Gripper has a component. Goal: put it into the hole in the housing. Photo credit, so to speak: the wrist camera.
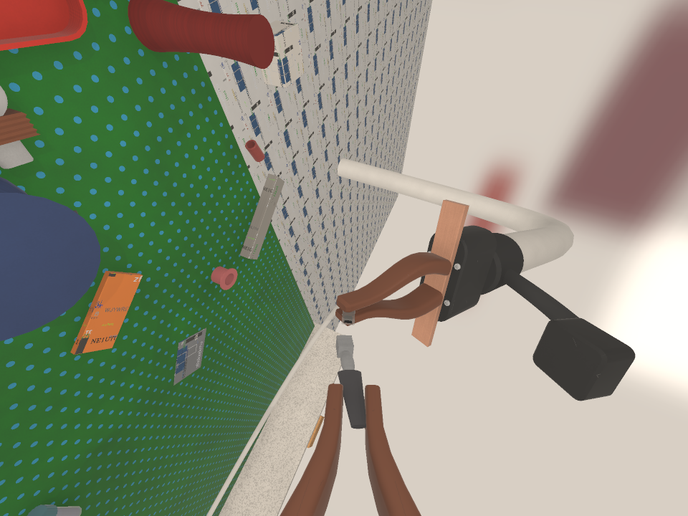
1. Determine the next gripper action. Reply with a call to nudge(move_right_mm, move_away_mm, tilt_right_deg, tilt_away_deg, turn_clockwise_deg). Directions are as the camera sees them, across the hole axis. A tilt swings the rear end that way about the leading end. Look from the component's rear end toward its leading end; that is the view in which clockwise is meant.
nudge(2.5, 1.6, -8, 8, 0)

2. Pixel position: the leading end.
(342, 336)

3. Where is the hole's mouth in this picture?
(348, 321)

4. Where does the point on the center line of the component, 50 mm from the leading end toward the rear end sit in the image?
(355, 409)

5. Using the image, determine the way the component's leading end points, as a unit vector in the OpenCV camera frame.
[-0.12, -0.27, 0.96]

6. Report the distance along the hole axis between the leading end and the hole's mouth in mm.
15.4 mm

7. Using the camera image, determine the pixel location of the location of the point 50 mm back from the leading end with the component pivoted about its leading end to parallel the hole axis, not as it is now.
(335, 422)

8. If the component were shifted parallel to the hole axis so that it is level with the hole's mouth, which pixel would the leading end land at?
(344, 319)
